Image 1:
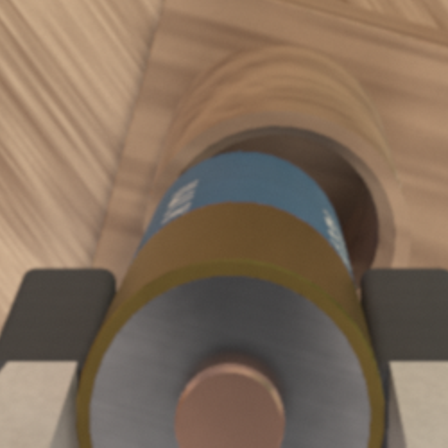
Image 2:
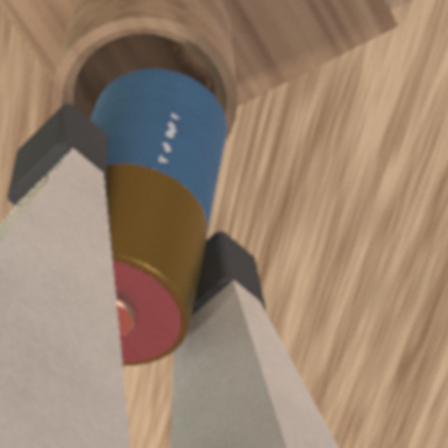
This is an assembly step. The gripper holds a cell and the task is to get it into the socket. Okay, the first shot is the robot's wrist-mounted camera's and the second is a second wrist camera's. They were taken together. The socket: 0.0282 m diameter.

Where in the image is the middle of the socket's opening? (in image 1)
(277, 238)
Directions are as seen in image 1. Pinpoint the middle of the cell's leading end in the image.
(244, 249)
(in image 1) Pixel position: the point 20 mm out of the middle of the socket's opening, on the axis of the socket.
(278, 320)
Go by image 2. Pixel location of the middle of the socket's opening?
(143, 104)
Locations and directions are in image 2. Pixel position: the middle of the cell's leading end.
(160, 123)
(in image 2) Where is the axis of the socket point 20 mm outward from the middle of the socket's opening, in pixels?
(139, 155)
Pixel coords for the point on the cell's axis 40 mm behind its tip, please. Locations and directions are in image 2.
(119, 268)
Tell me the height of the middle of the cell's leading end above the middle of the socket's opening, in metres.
0.003 m
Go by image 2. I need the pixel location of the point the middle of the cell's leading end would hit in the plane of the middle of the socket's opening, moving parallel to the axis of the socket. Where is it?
(160, 117)
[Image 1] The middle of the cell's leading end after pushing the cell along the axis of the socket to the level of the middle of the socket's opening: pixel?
(244, 240)
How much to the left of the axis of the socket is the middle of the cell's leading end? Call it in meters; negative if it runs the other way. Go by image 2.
-0.003
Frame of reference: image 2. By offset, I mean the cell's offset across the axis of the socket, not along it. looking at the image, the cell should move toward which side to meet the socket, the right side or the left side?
the left side
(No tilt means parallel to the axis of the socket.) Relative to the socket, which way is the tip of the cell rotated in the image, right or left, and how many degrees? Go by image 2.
Right, 8 degrees
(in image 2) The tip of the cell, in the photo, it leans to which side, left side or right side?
right
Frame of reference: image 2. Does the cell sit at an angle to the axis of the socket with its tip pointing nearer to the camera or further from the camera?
nearer
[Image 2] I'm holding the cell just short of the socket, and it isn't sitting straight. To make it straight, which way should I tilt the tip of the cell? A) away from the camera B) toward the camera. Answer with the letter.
A
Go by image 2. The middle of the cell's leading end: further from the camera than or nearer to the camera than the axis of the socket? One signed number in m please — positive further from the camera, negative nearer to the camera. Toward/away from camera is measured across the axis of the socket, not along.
0.003
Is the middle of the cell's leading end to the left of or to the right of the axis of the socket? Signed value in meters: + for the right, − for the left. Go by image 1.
-0.004
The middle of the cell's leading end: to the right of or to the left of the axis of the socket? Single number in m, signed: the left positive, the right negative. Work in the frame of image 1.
0.004
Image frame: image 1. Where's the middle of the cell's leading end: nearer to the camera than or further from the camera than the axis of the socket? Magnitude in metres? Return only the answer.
0.000 m
